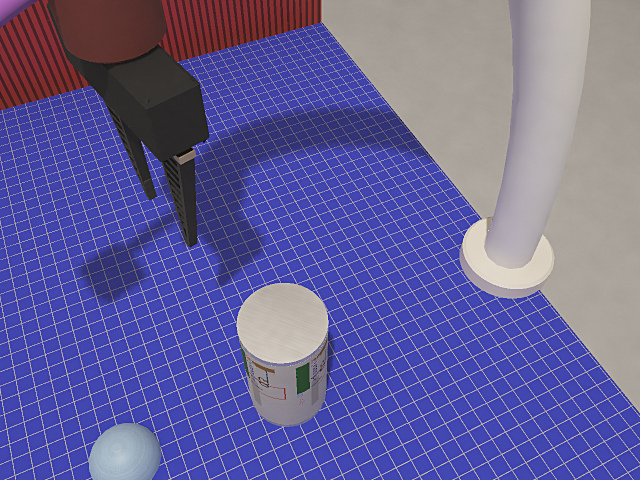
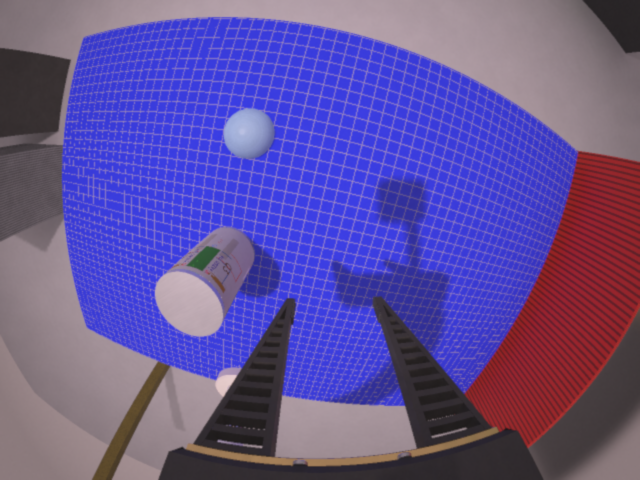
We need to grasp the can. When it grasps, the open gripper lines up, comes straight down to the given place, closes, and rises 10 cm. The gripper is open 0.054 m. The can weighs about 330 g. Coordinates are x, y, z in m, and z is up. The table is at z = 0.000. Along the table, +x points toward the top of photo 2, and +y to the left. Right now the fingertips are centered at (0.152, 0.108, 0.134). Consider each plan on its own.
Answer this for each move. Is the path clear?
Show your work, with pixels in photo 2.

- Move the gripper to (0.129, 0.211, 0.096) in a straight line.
Path of the gripper's tip: (334, 301) to (217, 296)
Height above the table: 0.134 m to 0.096 m
After 0.059 m, a finger hits the can at (221, 307).
Answer: No.

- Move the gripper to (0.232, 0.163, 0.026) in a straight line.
Path of the gripper's tip: (334, 301) to (274, 170)
Height above the table: 0.134 m to 0.026 m
Nothing is in the way.
Answer: Yes.

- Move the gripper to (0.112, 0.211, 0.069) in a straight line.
Path of the gripper's tip: (334, 301) to (228, 296)
Height above the table: 0.134 m to 0.069 m
After 0.064 m, a finger hits the can at (222, 309).
Answer: No.

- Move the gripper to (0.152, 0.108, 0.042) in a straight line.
Path of the gripper's tip: (334, 301) to (329, 251)
Height above the table: 0.134 m to 0.042 m
Nothing is in the way.
Answer: Yes.

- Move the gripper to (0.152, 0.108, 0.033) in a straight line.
Path of the gripper's tip: (334, 301) to (328, 248)
Height above the table: 0.134 m to 0.033 m
Nothing is in the way.
Answer: Yes.
